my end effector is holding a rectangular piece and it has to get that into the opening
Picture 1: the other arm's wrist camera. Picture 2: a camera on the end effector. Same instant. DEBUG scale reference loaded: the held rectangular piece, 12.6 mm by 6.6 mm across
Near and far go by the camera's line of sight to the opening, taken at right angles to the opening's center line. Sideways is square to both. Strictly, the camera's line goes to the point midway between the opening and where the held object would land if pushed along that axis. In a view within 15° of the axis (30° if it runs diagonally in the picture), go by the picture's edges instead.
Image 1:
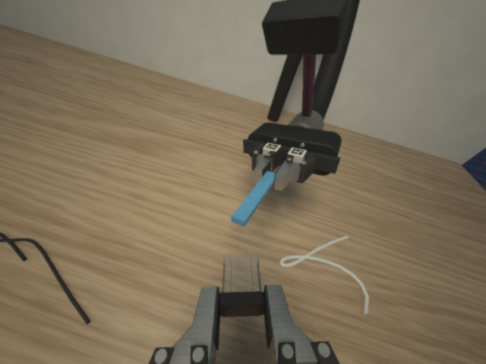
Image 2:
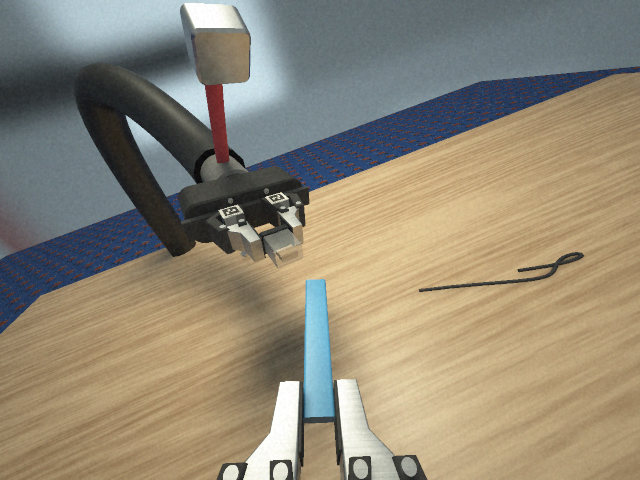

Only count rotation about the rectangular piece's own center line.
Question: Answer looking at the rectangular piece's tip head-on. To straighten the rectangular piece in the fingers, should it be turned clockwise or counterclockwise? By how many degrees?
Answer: 0°
